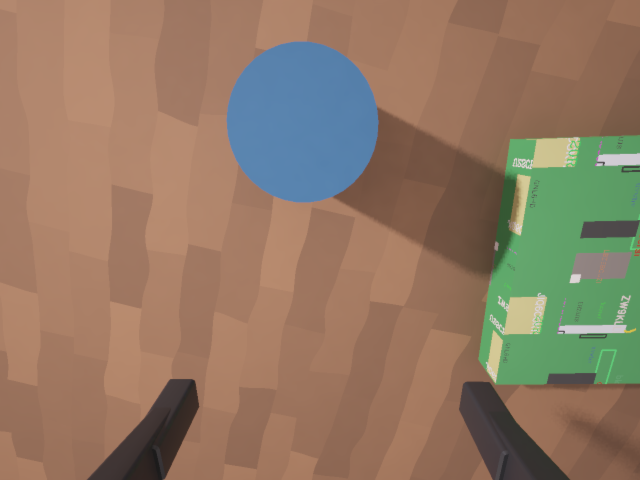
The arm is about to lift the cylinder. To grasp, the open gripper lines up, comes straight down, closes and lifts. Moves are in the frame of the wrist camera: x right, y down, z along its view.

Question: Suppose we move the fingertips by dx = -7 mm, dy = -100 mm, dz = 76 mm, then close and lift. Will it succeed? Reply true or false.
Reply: true
